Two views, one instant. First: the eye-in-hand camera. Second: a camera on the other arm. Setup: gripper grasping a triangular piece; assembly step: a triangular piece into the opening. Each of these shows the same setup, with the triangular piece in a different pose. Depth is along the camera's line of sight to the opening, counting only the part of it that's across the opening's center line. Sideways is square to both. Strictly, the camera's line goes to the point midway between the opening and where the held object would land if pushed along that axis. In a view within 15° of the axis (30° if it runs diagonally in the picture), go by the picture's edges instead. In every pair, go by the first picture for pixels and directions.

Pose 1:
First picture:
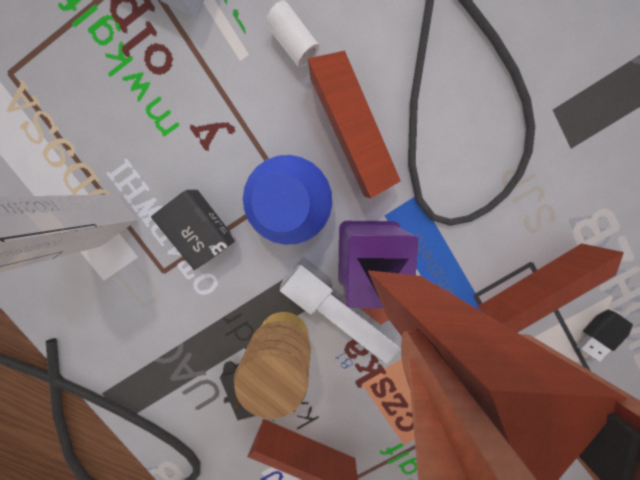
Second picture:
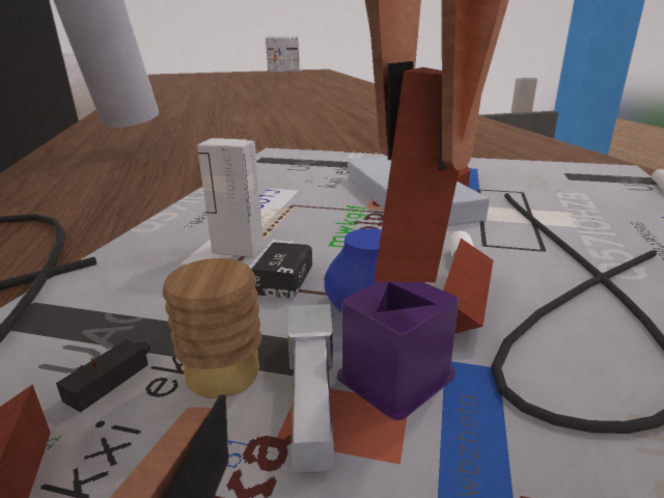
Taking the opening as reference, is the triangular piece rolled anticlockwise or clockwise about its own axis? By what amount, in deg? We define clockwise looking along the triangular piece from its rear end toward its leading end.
6° clockwise
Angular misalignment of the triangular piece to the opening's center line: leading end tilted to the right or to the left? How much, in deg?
5° left

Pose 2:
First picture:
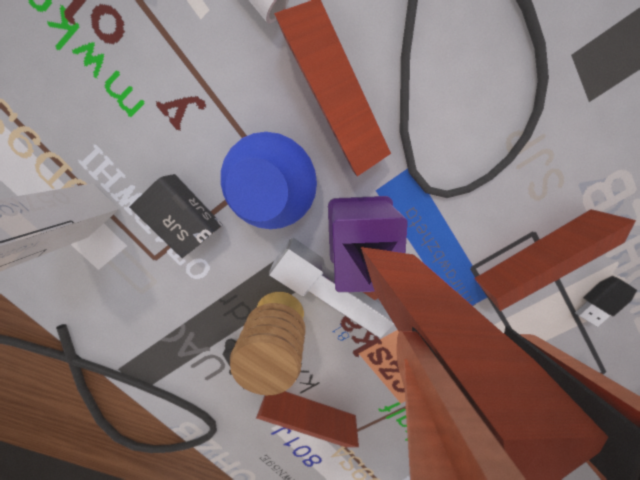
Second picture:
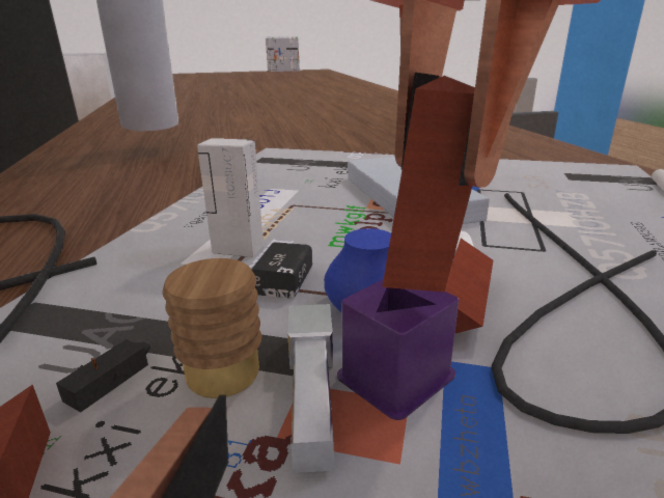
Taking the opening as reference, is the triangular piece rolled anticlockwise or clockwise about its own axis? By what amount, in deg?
14° clockwise
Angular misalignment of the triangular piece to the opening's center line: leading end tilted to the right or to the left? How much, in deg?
8° left

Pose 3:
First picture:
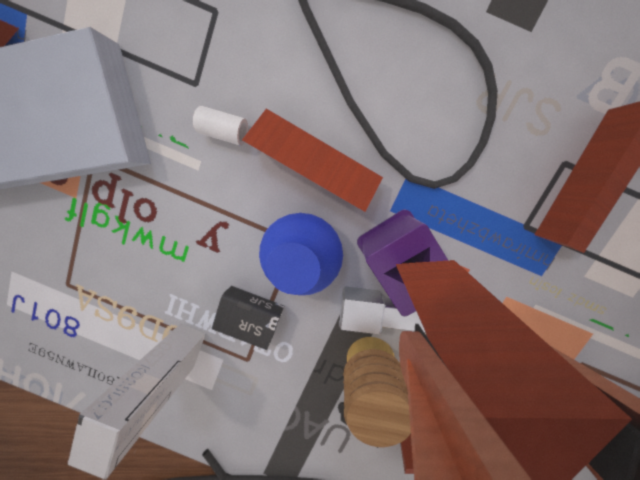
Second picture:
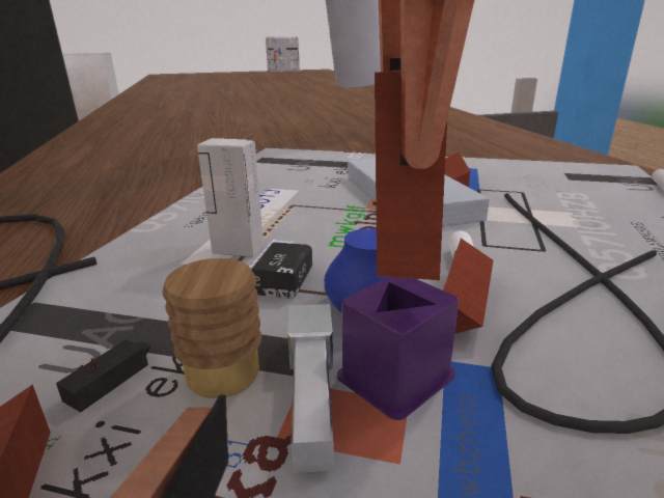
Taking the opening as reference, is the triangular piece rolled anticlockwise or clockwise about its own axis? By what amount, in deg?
27° clockwise
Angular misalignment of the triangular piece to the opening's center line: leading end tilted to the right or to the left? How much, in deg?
3° right

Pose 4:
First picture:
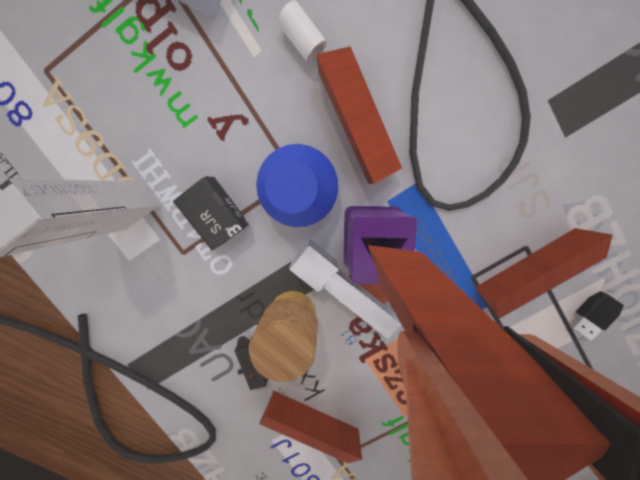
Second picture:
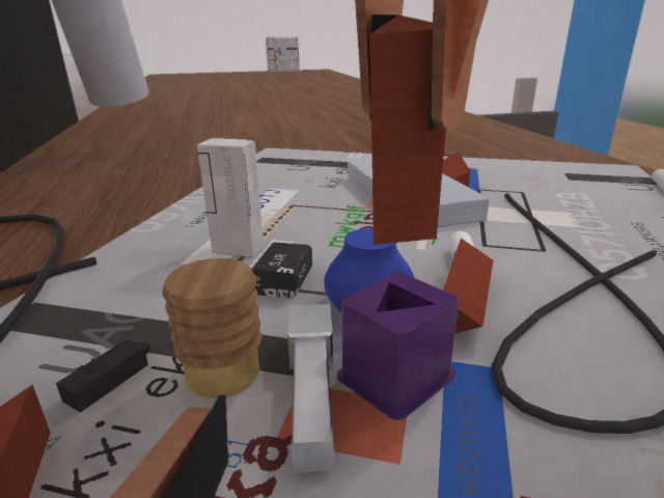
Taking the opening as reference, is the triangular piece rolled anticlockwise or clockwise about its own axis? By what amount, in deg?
9° clockwise
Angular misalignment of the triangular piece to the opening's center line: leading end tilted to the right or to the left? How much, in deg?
7° left
